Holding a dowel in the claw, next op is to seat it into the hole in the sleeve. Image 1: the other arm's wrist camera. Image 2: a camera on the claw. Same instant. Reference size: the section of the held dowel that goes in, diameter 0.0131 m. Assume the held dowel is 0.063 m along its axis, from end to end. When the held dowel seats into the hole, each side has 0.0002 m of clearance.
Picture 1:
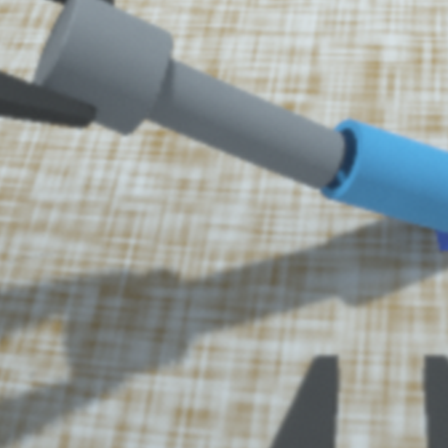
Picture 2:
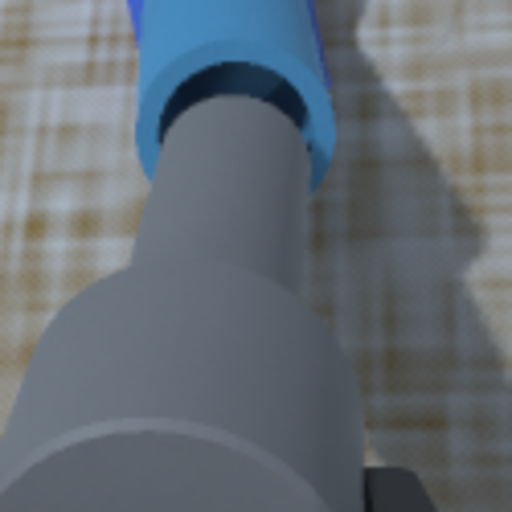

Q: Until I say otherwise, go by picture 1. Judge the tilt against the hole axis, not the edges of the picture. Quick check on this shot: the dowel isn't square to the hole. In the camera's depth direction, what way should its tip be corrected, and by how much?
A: Away from the camera, 3°
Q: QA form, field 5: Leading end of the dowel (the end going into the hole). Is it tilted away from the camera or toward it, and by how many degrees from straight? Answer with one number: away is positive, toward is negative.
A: -3°
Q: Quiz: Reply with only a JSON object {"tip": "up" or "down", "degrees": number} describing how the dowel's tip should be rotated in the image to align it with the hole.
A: {"tip": "up", "degrees": 5}
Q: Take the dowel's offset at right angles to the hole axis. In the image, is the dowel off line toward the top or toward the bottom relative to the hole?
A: Toward the bottom
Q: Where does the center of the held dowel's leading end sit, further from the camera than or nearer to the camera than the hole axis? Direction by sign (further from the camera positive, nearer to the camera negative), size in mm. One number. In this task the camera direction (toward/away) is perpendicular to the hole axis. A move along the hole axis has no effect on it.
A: 1.9
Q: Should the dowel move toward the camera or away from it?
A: toward
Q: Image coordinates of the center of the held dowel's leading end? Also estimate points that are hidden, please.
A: x=330, y=162
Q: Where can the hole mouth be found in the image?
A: x=339, y=158
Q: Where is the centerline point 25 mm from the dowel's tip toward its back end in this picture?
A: x=225, y=117
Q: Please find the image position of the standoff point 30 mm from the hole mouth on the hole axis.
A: x=210, y=117
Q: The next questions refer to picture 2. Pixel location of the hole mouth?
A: x=235, y=134
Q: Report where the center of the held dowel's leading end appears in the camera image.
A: x=235, y=162
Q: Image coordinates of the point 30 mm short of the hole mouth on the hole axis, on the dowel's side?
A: x=250, y=289
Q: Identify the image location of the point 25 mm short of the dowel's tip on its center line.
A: x=212, y=292
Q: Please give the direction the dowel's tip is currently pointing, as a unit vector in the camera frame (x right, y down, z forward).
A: [0.10, -0.21, 0.97]
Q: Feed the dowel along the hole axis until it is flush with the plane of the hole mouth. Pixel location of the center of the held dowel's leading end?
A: x=235, y=159
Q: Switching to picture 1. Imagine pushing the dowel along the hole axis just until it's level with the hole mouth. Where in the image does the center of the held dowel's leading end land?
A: x=333, y=163
